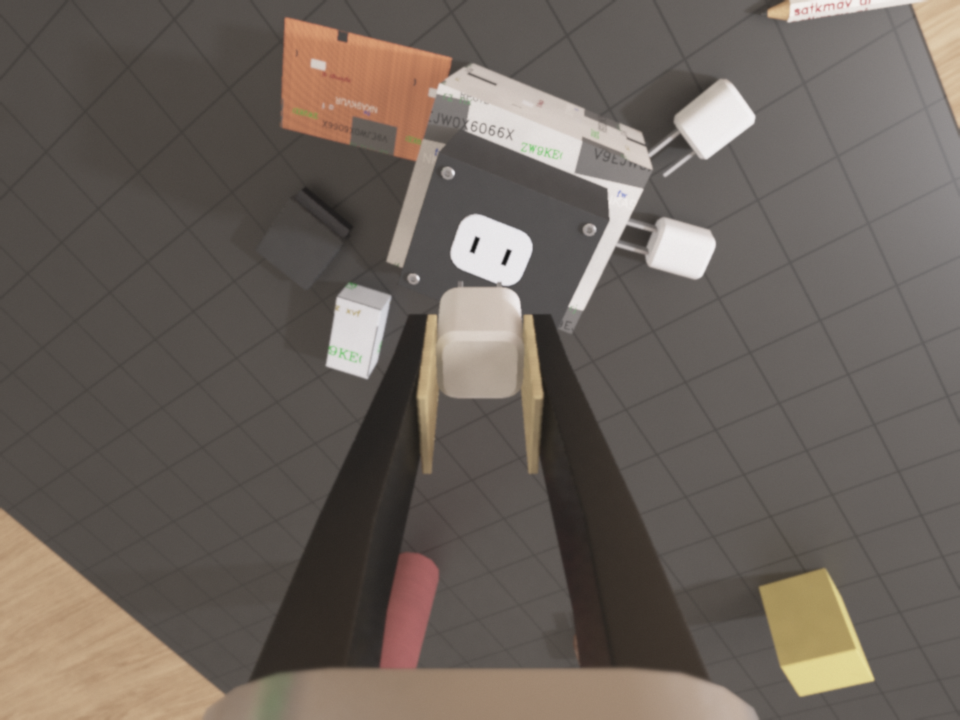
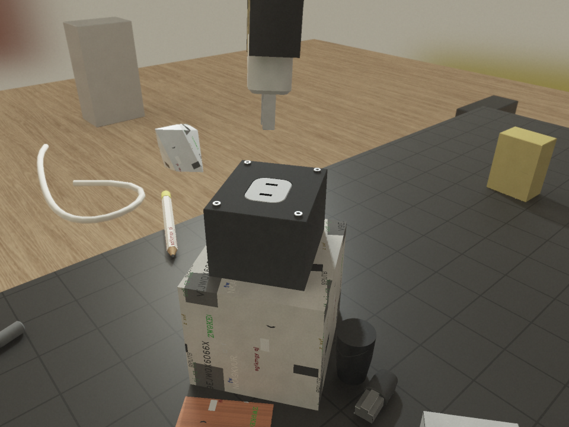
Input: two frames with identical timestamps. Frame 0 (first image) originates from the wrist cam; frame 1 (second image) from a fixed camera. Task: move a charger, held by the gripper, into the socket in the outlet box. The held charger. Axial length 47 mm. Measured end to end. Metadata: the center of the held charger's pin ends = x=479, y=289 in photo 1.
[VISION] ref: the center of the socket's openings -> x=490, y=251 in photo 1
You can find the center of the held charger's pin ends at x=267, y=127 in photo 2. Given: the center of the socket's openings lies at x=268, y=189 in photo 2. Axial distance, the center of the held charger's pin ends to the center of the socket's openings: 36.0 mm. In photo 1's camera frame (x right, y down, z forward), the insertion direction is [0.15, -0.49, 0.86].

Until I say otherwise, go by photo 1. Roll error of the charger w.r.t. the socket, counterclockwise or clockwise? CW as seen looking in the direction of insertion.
counterclockwise
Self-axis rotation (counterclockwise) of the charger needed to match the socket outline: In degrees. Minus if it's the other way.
-19.3
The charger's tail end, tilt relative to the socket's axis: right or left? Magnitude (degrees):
right, 9.2°
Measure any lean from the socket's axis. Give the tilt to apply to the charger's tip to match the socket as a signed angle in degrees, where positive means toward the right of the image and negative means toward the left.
+9.2°
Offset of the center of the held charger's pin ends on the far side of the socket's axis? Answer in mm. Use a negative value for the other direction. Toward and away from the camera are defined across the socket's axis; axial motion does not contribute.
-0.7
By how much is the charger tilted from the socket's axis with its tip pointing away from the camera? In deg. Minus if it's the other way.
-0.1
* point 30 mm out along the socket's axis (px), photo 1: x=478, y=282
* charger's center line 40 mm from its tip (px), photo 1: x=480, y=355
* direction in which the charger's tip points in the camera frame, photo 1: [0.00, -0.55, 0.84]
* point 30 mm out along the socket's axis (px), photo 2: x=268, y=139
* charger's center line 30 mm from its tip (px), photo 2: x=269, y=67
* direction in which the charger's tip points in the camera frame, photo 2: [-0.05, 0.93, 0.36]
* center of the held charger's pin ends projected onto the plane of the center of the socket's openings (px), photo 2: x=268, y=188
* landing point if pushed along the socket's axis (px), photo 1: x=494, y=250
